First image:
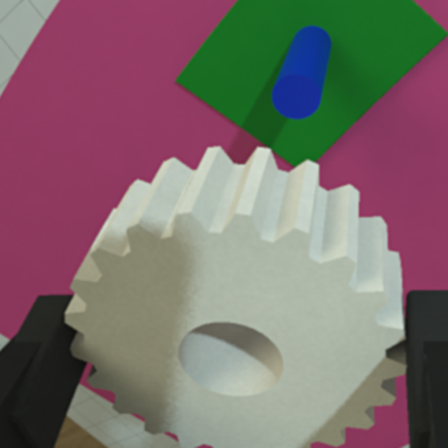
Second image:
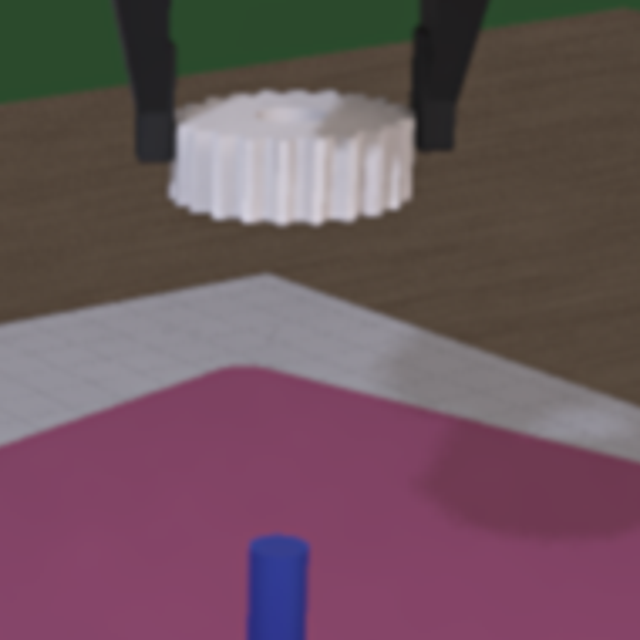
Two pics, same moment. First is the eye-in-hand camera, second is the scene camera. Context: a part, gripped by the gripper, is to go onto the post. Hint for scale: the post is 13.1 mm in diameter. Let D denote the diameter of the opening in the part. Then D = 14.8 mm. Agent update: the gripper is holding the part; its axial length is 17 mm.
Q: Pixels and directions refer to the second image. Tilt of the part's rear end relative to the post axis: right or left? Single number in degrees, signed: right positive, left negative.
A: 0

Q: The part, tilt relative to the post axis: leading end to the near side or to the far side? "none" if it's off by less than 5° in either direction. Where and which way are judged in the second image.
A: none
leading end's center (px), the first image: [247, 284]
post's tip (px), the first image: [296, 97]
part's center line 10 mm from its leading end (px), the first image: [237, 328]
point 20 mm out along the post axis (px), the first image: [287, 127]
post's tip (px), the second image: [279, 545]
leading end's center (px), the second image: [289, 194]
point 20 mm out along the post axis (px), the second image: [281, 459]
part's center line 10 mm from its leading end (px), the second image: [290, 146]
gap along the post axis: 78.6 mm
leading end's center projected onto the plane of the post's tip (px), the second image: [278, 545]
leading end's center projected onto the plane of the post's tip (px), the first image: [296, 97]
